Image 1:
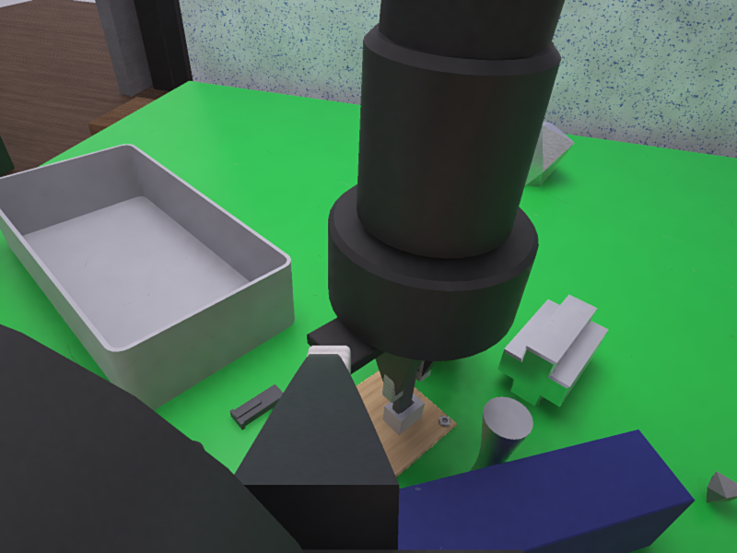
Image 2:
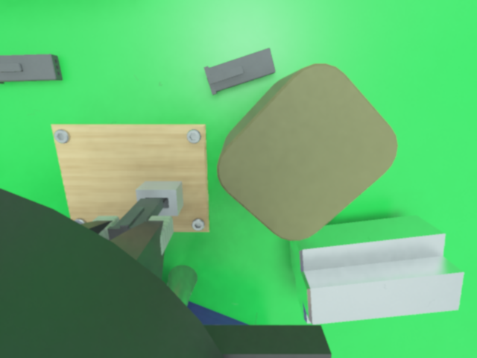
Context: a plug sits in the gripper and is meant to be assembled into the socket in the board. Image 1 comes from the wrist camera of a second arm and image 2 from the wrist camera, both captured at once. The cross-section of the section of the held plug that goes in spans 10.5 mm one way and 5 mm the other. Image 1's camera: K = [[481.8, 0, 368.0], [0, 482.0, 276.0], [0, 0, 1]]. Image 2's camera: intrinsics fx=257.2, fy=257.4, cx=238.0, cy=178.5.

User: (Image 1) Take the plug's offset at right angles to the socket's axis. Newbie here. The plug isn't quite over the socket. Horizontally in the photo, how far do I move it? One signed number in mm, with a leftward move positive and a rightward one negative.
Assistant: -1 mm
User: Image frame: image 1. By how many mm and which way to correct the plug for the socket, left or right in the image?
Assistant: 1 mm right
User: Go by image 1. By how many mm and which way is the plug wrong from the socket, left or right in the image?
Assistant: 1 mm left
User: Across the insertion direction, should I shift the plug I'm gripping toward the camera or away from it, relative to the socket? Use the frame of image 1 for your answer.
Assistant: I should shift it away from the camera.
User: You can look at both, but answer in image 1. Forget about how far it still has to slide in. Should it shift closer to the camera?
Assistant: No
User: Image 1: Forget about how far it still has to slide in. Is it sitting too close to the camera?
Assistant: Yes
